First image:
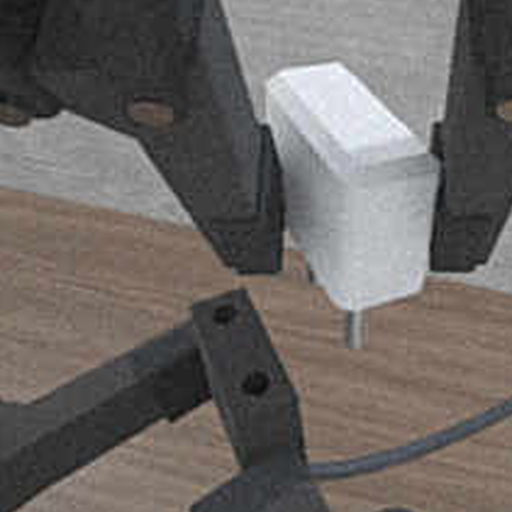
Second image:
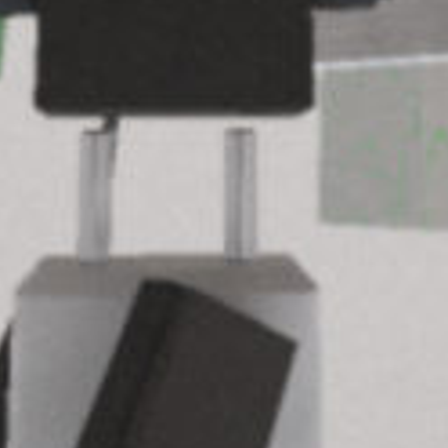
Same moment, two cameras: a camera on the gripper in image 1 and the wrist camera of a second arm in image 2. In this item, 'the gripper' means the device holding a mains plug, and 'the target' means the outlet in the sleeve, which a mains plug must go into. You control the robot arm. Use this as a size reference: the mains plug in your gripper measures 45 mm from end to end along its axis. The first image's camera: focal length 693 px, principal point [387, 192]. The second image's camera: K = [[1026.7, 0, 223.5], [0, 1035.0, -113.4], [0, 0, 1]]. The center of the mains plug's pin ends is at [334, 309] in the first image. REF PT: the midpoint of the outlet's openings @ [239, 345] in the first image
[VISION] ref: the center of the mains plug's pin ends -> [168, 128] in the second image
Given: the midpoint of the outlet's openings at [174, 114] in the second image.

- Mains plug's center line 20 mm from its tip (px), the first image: [339, 230]
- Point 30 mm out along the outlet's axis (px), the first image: [214, 225]
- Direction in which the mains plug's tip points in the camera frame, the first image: [-0.09, 0.82, 0.56]
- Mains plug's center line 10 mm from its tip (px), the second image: [168, 208]
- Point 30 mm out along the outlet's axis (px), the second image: [172, 407]
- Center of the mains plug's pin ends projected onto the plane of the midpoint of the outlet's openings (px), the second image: [168, 126]
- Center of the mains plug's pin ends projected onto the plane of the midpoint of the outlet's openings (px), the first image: [334, 310]

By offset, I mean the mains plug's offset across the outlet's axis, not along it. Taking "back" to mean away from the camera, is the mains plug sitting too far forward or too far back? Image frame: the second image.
too far back

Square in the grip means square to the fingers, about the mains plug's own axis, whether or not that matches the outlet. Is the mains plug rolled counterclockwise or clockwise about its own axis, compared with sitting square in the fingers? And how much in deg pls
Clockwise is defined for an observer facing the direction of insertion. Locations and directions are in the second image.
27 degrees counterclockwise

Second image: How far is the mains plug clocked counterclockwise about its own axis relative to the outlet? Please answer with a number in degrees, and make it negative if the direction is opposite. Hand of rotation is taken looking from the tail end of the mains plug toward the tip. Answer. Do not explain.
0

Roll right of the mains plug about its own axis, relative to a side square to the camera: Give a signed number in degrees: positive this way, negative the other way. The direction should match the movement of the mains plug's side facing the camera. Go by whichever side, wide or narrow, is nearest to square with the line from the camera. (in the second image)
+1

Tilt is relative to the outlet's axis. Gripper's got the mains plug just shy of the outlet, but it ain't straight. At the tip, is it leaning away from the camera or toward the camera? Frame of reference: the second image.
Toward

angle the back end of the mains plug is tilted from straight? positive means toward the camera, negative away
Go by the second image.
-7°

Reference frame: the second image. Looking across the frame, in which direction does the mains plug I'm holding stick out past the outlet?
To the left.

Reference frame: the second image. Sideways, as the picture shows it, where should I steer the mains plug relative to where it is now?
Further right
